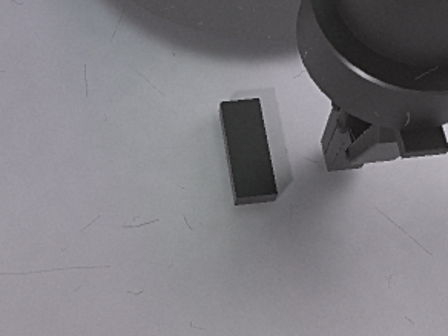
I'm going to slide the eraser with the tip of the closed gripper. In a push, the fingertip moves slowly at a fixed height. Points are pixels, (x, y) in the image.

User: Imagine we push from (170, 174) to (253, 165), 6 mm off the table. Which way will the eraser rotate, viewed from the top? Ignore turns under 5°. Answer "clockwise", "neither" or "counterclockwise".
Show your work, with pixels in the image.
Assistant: In the image, it goes mostly right.
The center of mass is at (247, 150).
The push's line passes below the center of mass.
Pushing right, below the center of mass, turns it counterclockwise.
Answer: counterclockwise
